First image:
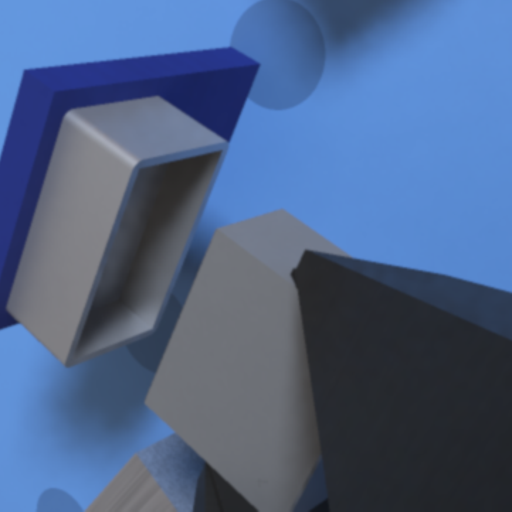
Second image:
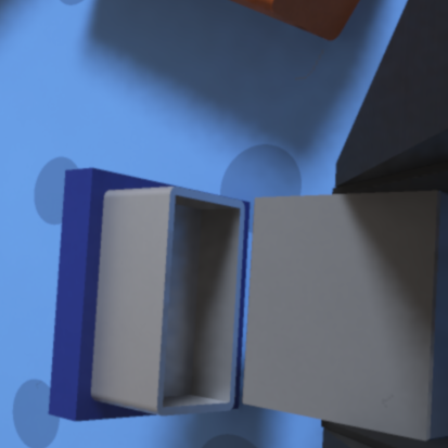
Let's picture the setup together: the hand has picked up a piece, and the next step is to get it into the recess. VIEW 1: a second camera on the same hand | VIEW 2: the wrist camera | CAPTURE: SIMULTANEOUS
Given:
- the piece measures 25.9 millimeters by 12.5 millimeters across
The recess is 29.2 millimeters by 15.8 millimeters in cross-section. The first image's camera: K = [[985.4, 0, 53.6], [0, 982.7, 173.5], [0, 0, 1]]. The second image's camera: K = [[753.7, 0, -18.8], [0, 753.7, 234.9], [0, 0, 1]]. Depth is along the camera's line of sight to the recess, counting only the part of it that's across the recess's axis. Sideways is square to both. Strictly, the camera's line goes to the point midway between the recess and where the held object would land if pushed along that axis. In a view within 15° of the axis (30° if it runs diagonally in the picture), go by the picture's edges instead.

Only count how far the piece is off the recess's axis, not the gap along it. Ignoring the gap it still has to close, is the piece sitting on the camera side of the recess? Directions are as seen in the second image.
Yes
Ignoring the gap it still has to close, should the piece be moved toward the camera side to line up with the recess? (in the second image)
No
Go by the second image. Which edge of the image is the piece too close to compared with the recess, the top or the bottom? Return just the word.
top
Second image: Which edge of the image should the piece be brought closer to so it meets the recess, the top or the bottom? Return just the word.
bottom
